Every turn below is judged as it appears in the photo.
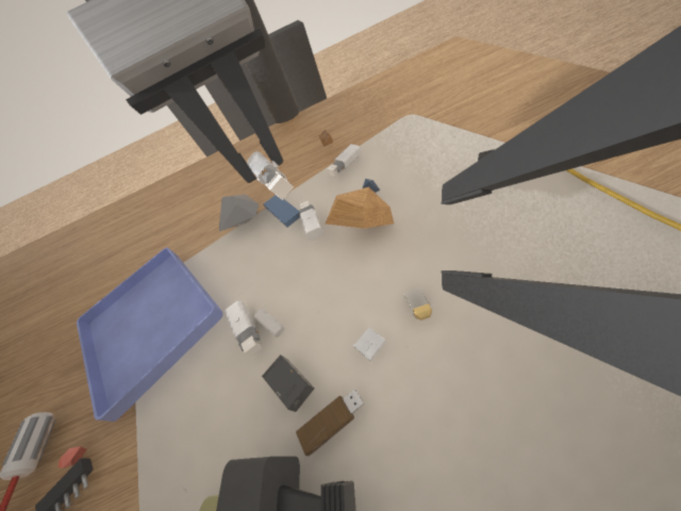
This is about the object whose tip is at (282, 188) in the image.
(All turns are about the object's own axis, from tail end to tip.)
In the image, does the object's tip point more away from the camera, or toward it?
Toward
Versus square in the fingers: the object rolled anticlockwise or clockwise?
Anticlockwise
